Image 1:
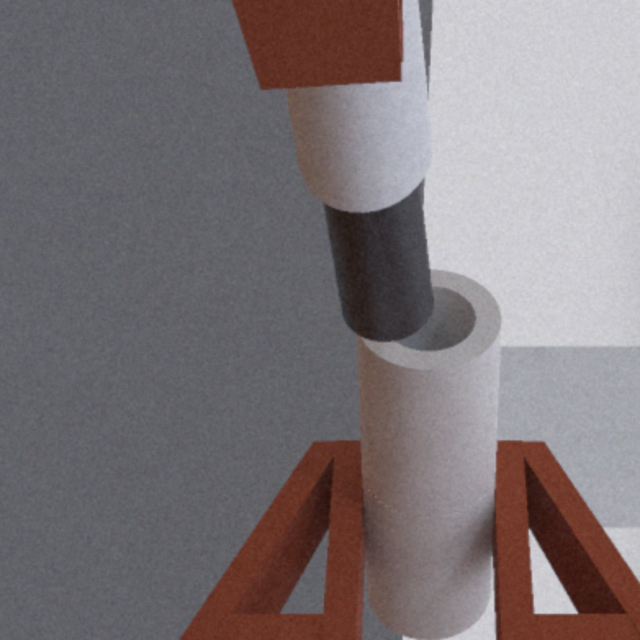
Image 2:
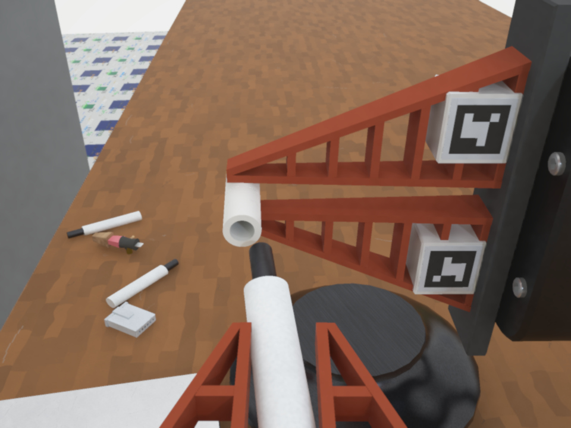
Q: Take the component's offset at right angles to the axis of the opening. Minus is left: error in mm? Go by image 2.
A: 4.0 mm

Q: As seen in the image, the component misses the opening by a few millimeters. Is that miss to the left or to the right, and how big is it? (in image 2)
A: To the right, 4.0 mm

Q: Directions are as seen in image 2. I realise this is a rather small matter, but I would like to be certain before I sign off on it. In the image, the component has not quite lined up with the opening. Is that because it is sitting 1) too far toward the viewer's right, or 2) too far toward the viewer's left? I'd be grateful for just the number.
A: 1

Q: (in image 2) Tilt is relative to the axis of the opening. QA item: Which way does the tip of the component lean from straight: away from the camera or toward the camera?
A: The tip leans 4° toward the camera.

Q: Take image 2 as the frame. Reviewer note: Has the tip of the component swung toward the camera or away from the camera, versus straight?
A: The tip has swung 4° toward the camera.

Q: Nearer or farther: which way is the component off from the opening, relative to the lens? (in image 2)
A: Farther

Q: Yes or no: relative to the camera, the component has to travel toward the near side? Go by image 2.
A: Yes

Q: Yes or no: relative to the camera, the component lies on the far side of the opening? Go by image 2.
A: Yes

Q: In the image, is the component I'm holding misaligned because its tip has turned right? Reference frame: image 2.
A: No

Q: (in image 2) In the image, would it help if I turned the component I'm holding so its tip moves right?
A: Yes

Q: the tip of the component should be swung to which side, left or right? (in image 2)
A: right
